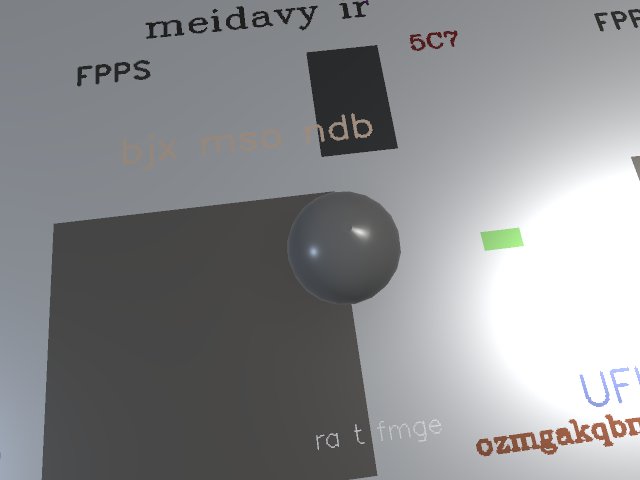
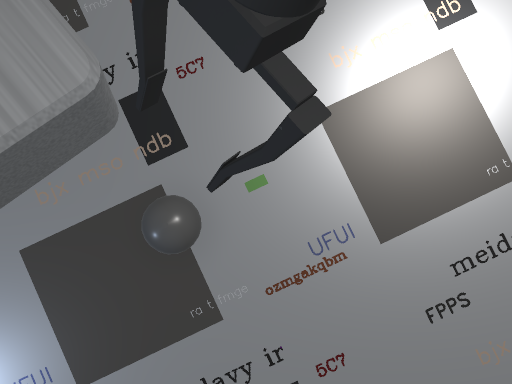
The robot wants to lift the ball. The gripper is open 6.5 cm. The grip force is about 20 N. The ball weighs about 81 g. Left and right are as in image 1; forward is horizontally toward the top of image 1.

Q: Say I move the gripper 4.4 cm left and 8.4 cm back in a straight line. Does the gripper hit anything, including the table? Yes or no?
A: No
